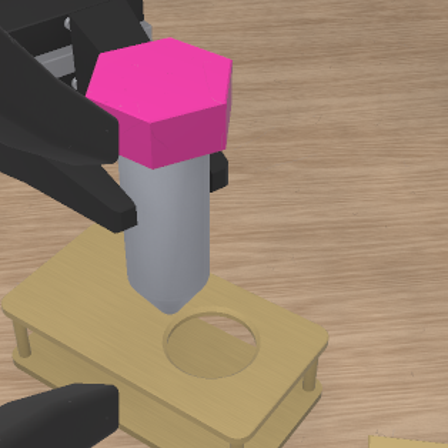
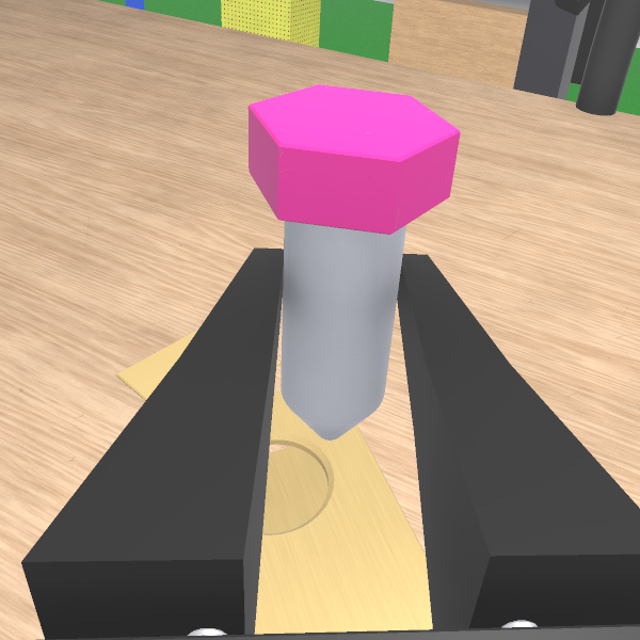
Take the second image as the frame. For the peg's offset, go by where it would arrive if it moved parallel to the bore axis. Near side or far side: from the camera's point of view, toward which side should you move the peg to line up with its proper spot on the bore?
Far side
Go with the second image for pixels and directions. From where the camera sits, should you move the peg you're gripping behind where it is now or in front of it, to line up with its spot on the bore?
Behind
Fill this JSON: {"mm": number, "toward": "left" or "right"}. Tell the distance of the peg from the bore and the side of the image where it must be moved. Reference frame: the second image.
{"mm": 15.4, "toward": "left"}
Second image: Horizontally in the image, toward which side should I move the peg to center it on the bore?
The left.
